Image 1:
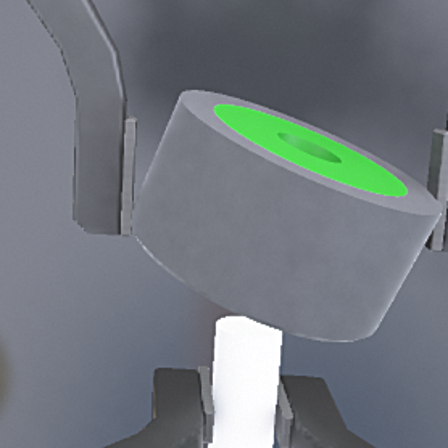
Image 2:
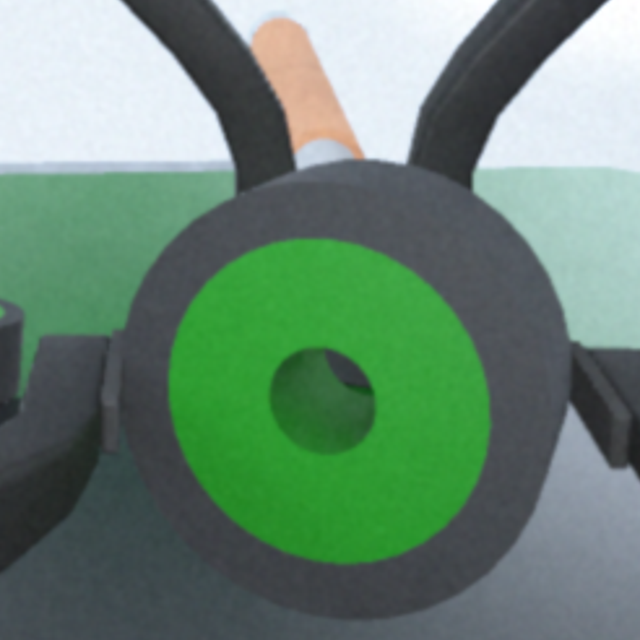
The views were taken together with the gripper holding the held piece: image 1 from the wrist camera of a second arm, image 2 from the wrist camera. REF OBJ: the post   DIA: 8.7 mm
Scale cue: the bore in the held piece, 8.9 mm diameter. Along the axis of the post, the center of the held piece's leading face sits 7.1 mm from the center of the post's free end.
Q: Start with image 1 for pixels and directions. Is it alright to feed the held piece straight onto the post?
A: Not yet. Swing the held piece's rear end 20 deg left and 6 deg to the far side, pivoting on its leading end. Shift the held piece 3.5 mm to the near side. Then slide it straight on.
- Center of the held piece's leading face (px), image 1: (250, 268)
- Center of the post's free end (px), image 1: (248, 326)
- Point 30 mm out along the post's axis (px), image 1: (265, 101)
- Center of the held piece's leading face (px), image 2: (370, 349)
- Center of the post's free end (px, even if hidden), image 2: (363, 287)
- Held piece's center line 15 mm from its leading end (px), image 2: (331, 390)
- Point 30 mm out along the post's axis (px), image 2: (409, 421)
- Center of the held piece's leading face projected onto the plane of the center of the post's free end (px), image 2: (361, 321)
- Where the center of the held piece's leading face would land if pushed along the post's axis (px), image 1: (246, 318)
